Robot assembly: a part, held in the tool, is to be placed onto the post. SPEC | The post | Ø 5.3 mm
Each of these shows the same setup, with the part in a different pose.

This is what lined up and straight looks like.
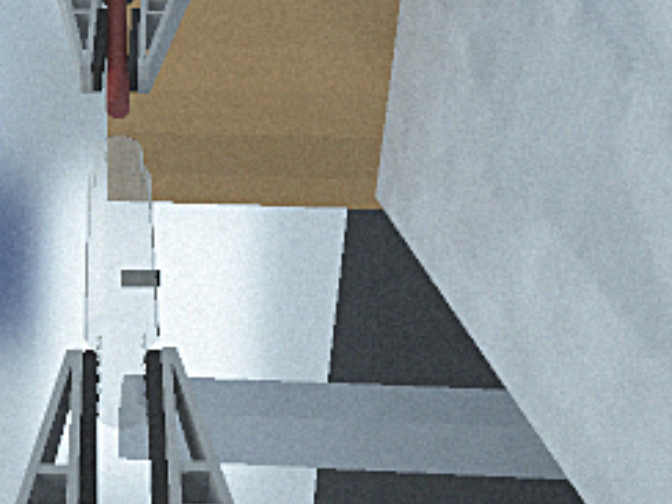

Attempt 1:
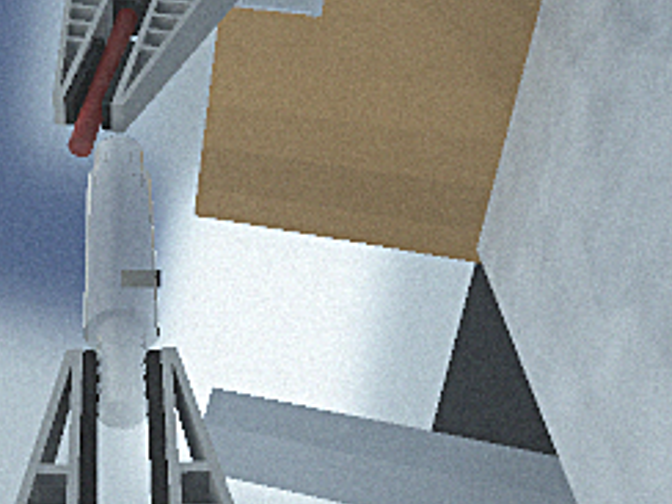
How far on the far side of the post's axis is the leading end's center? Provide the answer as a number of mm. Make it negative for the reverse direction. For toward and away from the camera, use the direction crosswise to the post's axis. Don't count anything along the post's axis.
-3
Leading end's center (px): (118,154)
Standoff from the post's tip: 1 mm

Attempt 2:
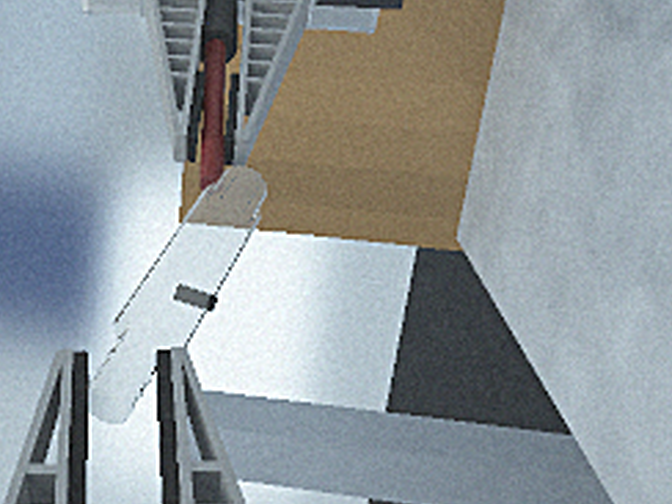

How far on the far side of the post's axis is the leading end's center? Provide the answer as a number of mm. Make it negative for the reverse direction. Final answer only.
-2

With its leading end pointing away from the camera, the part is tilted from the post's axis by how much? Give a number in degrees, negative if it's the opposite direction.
+6
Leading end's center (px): (244,185)
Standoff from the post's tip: 3 mm

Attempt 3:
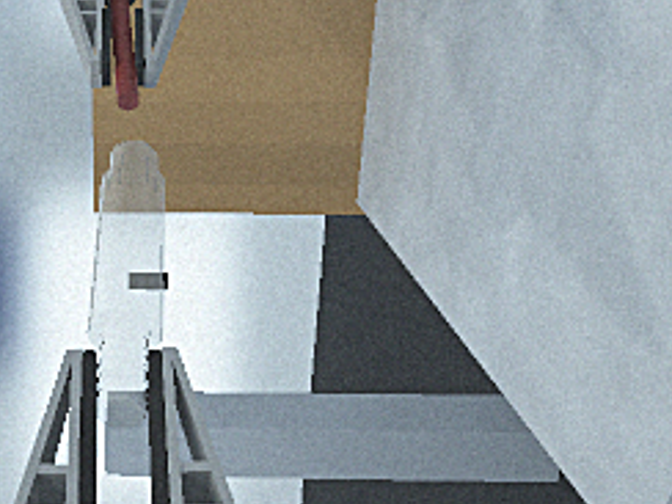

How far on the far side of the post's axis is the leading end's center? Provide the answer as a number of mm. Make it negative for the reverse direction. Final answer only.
-3
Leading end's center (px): (134,158)
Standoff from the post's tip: 26 mm

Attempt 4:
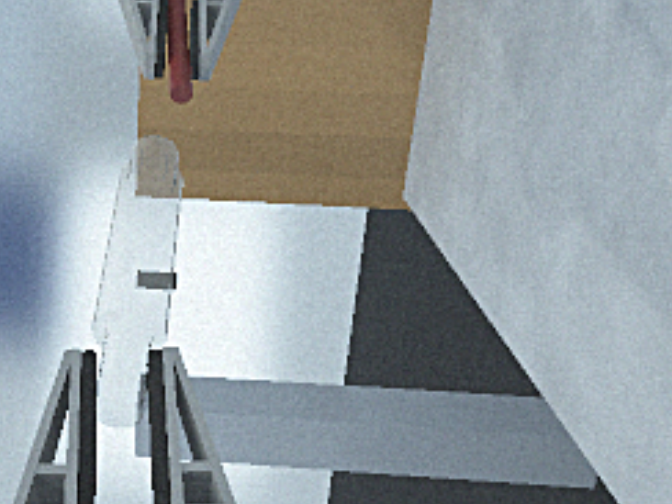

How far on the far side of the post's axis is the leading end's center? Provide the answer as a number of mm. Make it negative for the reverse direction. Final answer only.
-3

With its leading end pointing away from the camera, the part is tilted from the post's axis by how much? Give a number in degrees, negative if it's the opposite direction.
0
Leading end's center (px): (155,153)
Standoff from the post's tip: 25 mm
